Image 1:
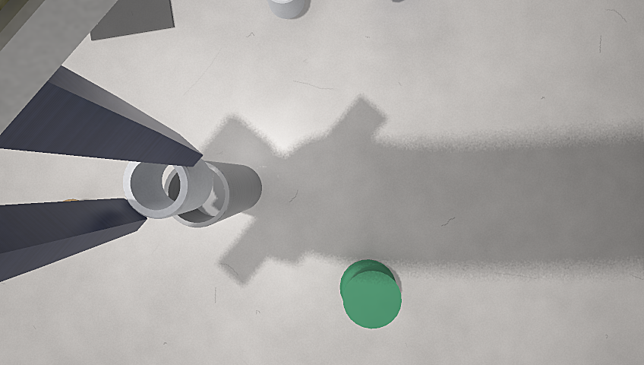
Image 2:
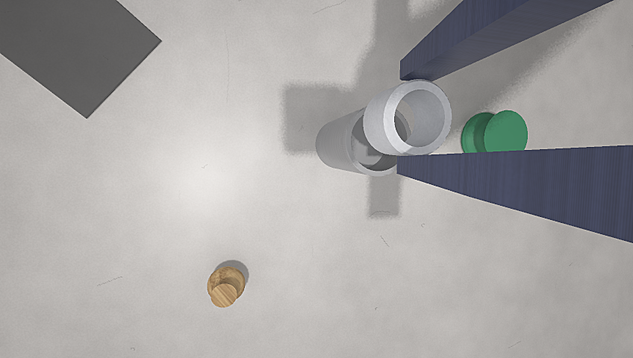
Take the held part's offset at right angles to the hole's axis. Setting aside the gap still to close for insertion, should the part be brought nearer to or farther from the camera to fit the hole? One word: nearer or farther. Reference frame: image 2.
farther
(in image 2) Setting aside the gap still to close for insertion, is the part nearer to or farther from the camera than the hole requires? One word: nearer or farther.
nearer
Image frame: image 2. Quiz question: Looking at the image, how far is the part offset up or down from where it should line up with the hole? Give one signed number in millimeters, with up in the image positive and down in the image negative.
+6 mm
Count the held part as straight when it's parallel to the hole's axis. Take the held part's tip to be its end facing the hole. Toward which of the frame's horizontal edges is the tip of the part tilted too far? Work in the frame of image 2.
Toward the top edge
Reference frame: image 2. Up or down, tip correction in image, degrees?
Down 2°
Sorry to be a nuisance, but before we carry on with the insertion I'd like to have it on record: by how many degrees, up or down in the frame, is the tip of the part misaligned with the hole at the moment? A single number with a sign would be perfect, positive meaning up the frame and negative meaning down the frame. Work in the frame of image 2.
+2°
